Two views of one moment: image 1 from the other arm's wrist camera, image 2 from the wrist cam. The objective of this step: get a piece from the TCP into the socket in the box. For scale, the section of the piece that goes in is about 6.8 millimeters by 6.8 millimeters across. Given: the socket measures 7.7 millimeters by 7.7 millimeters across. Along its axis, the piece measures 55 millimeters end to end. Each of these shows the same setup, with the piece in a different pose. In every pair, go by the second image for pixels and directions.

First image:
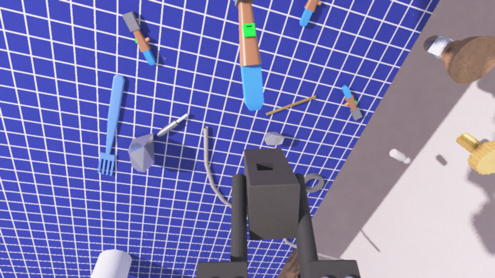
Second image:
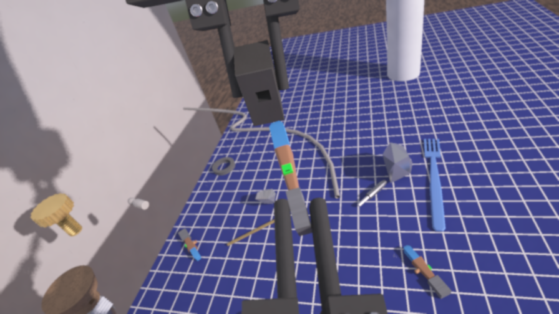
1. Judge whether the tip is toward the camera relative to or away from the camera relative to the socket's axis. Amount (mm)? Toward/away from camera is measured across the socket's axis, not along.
5.3 mm toward

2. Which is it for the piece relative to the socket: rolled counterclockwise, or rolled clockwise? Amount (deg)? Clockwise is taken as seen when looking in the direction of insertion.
4 degrees counterclockwise

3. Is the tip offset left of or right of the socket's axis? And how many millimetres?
4.6 mm right

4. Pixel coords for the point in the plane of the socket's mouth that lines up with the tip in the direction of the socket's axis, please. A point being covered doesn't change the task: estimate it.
(270, 87)

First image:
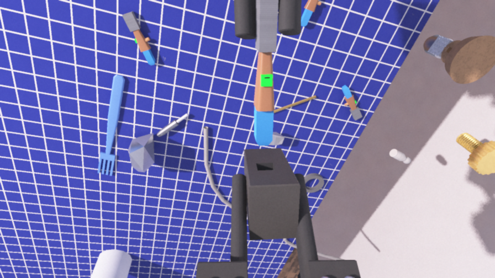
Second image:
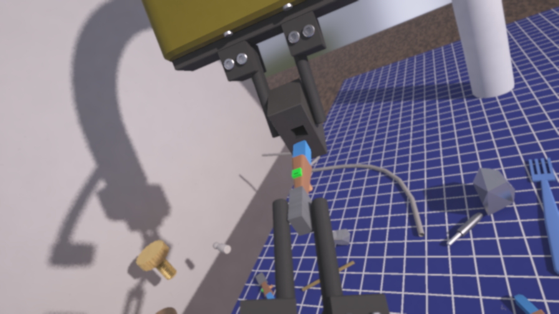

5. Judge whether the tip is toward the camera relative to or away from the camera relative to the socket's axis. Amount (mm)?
0.8 mm toward

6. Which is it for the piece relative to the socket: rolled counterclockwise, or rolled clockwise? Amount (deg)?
2 degrees counterclockwise

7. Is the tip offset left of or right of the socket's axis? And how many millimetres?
1.1 mm right

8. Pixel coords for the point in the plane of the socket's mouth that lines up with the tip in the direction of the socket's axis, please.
(301, 130)

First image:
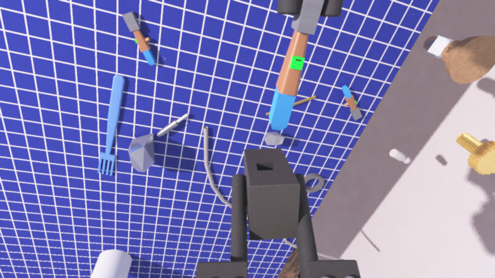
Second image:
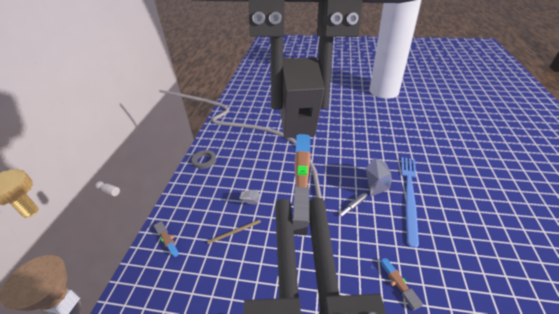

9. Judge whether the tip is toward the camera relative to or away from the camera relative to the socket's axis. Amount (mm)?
2.4 mm toward

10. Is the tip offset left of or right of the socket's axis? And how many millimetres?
3.6 mm left

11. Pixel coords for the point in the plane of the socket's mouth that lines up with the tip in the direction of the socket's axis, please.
(298, 111)
